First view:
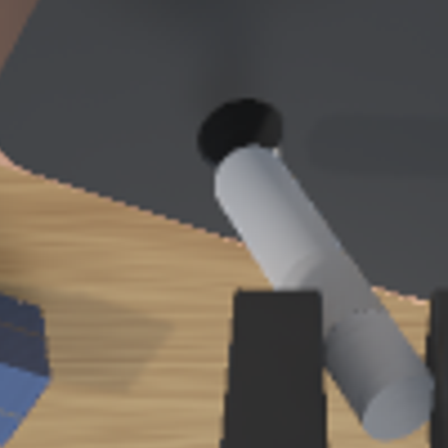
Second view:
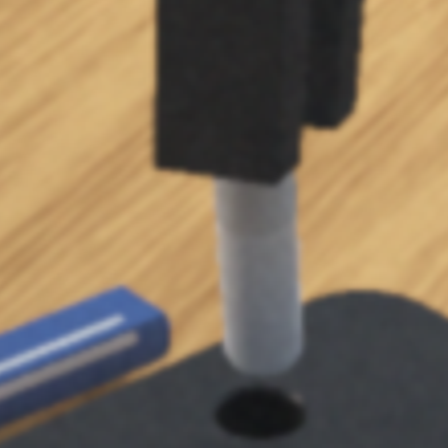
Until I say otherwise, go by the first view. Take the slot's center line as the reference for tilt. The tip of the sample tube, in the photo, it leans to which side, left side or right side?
left
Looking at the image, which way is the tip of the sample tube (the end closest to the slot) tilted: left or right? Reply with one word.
left
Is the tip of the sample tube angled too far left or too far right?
Too far left
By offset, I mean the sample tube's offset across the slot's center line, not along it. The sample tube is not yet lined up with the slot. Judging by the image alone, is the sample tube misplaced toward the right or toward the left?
Toward the left
